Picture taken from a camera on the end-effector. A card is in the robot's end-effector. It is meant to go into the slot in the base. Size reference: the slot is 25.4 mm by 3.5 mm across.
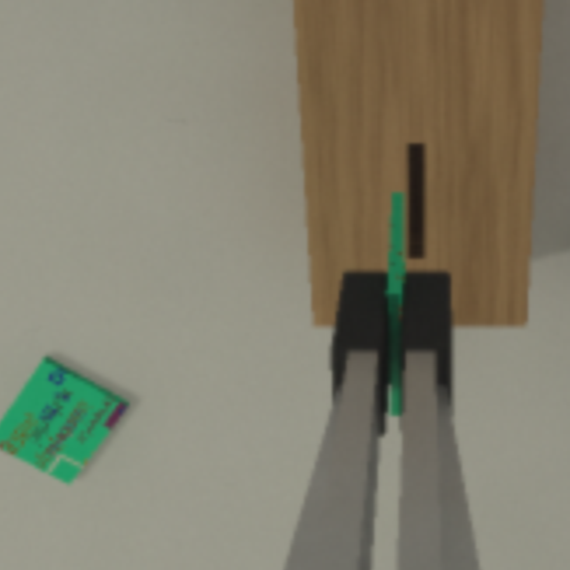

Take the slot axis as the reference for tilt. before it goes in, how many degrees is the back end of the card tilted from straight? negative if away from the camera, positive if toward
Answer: -4°

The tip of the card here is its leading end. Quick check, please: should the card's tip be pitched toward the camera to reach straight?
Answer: No

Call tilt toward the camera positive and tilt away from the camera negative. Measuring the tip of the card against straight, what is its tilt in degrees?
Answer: +4°

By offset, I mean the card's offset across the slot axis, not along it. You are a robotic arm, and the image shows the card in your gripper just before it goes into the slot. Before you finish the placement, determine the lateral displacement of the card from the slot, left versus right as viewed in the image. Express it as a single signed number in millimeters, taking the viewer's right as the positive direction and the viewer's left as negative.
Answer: -3 mm

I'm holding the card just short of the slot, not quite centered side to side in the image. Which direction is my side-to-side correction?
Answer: Rightward.
